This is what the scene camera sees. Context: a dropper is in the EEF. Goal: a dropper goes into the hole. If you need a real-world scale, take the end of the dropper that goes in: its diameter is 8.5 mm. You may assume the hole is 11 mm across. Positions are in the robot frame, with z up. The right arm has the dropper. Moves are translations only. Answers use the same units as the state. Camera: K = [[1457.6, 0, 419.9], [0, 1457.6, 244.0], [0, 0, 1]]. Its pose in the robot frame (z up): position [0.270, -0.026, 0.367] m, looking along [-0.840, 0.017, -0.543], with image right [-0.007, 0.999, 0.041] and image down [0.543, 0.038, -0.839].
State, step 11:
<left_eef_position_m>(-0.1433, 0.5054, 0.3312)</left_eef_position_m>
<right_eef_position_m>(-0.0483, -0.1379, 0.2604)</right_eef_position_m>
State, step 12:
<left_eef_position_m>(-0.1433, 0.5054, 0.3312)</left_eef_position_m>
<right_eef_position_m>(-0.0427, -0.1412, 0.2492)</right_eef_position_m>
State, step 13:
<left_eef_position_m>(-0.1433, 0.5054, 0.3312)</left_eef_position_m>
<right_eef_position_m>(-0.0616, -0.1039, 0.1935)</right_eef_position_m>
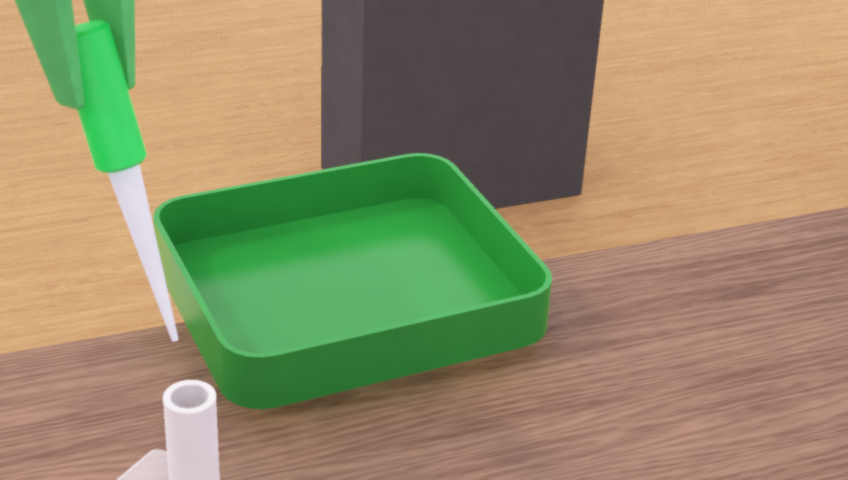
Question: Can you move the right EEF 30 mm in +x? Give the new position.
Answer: (-0.0316, -0.1039, 0.1935)
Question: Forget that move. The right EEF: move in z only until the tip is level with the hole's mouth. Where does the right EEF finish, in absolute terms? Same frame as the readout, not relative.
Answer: (-0.0616, -0.1039, 0.1712)
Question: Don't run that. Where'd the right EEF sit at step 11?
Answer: (-0.0483, -0.1379, 0.2604)
